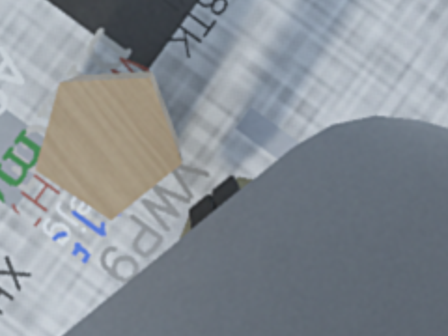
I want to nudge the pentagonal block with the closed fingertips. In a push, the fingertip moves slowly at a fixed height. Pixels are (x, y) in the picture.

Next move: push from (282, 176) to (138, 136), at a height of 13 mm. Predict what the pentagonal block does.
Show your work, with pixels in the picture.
In the picture, it goes mostly left.
The center of mass is at (113, 132).
The push's line passes through the center of mass.
Pushing left, through the center of mass, slides it with almost no turn.
Answer: It slides along with almost no turn.
